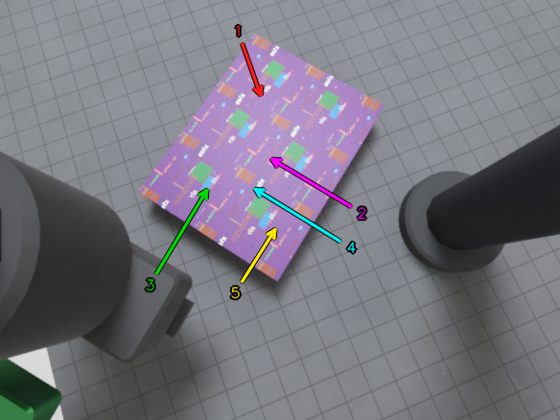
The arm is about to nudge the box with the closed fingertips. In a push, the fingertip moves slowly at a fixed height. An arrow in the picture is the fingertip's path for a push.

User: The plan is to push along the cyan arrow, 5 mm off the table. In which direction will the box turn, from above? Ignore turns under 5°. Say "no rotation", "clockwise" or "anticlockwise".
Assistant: clockwise
